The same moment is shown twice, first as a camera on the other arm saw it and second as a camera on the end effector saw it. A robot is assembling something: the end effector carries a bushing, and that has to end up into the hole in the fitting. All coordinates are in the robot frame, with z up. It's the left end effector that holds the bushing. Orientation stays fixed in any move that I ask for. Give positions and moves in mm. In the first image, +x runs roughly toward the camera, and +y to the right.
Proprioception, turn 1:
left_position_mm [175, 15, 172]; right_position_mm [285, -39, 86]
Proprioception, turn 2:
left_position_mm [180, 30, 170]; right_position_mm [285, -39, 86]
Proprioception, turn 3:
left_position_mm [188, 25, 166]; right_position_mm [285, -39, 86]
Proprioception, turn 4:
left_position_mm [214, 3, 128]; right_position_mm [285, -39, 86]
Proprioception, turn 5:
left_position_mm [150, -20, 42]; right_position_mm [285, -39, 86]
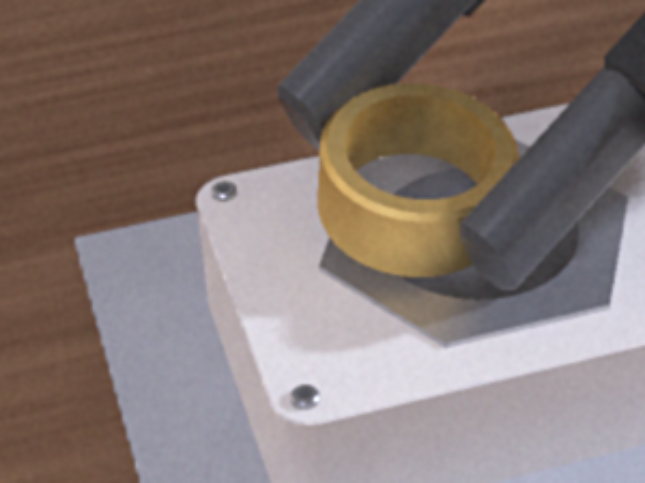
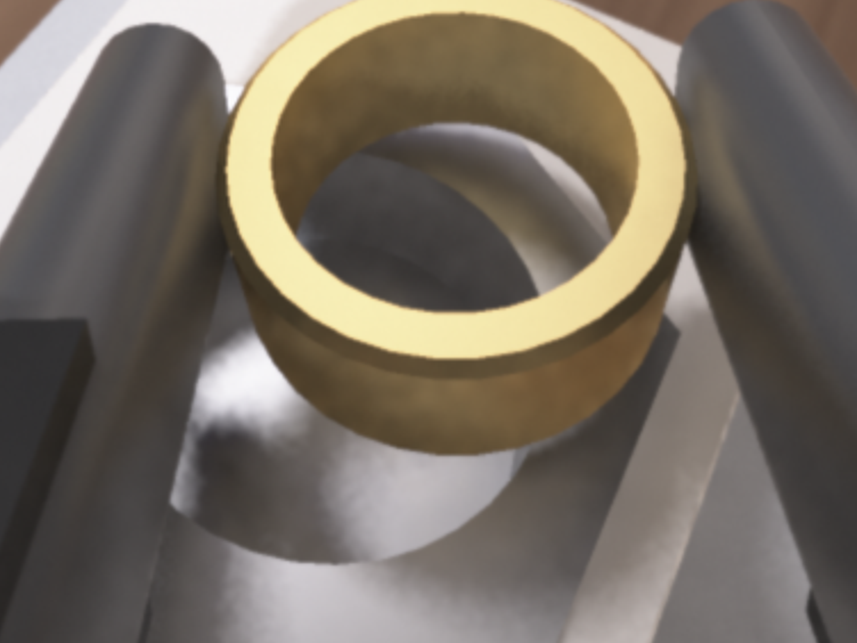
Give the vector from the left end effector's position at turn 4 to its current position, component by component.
[-64, -23, -86]
